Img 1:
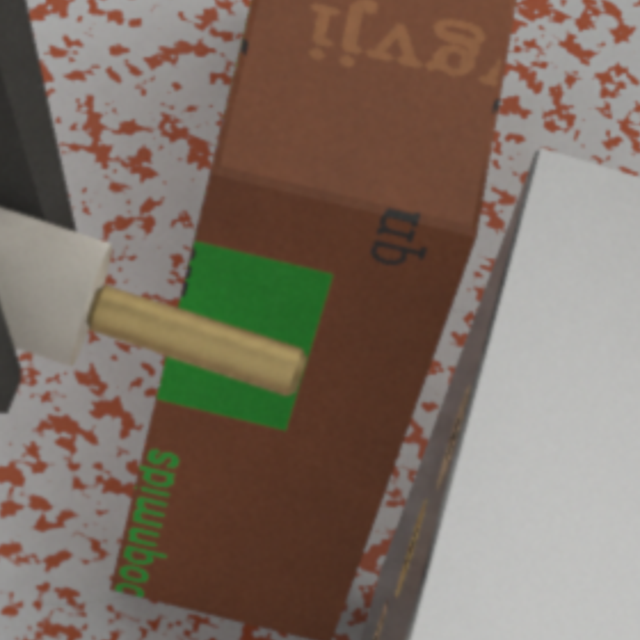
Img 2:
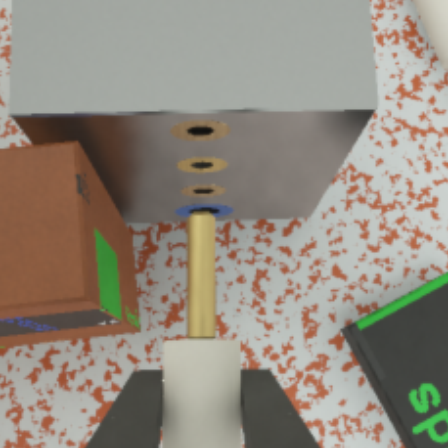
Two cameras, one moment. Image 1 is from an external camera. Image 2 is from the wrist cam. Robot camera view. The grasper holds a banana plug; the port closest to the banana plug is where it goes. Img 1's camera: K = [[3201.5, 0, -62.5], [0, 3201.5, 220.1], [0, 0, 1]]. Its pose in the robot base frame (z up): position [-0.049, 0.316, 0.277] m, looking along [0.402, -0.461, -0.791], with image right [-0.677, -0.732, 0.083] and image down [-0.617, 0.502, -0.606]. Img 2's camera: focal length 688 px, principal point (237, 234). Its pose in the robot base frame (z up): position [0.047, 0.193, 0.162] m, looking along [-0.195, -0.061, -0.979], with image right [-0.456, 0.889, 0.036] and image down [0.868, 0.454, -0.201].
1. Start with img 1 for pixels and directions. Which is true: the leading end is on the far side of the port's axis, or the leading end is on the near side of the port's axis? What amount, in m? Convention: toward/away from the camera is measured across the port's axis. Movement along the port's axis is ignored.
Near side, 0.0012 m
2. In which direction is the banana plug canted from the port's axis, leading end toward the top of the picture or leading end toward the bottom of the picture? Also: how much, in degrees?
Down, 1°
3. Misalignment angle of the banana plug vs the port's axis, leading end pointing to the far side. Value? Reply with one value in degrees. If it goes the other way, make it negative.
-1
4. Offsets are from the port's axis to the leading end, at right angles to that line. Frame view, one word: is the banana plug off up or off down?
up
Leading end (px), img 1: (301, 374)
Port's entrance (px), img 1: (453, 437)
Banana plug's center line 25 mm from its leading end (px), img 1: (11, 278)
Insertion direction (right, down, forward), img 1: [0.95, 0.29, -0.12]
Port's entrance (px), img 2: (200, 130)
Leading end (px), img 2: (201, 214)
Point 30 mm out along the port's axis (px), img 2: (206, 333)
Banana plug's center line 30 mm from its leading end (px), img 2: (202, 431)
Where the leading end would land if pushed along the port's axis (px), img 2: (198, 126)
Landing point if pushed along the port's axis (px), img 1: (458, 423)
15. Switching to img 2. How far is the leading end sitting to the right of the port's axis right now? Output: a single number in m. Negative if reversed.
-0.0003
